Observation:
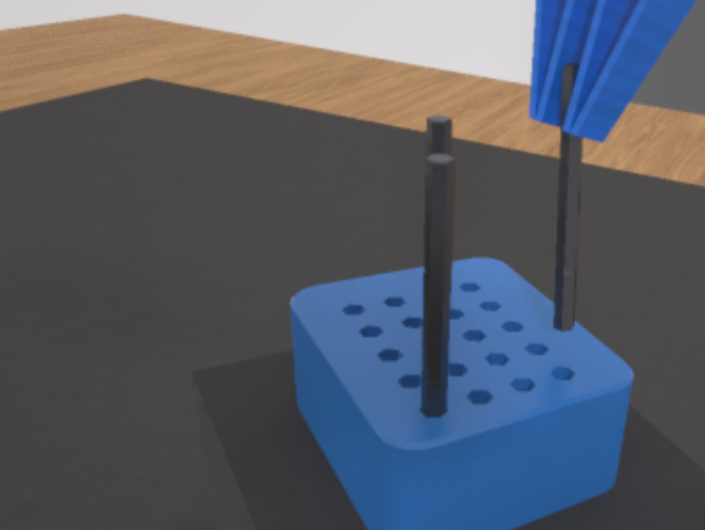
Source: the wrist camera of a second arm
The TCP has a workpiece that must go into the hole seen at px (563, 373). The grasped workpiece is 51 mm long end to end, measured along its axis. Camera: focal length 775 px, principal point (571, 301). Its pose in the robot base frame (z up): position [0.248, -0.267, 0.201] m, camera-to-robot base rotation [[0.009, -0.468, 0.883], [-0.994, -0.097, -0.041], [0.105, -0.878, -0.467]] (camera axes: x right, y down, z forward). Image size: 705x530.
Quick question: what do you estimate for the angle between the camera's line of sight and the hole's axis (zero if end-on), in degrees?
57

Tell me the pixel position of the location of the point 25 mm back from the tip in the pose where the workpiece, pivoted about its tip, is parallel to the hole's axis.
(577, 212)

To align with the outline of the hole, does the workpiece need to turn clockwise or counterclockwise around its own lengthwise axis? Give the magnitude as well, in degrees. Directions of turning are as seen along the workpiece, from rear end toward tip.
Can't tell exactly from this view: probably between 32° clockwise and 2° counterclockwise. I'd look again from closer, or from another side.

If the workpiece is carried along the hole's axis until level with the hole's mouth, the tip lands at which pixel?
(561, 348)

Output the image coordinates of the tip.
(563, 327)

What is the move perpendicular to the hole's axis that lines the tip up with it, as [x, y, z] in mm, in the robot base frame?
[-9.1, -0.5, 0.0]

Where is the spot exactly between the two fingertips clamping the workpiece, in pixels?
(565, 130)

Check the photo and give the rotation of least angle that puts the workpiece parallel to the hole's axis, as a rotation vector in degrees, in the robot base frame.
[4, -5, 0]

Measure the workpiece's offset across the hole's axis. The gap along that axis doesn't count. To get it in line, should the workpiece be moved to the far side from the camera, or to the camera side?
To the camera side, 9 mm.

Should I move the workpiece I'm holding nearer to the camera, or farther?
I should move it nearer.

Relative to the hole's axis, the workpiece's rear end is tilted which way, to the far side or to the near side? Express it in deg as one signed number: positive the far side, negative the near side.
+5

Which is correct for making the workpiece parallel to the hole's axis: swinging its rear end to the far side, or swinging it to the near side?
near side

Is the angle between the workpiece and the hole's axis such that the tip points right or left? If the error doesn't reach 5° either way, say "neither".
neither

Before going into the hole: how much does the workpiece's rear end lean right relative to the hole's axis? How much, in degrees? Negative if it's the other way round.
-4

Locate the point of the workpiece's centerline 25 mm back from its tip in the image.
(568, 207)

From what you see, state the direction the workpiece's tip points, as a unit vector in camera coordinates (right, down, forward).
[-0.04, 0.92, 0.39]

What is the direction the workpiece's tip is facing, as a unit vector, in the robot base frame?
[-0.09, -0.06, -0.99]
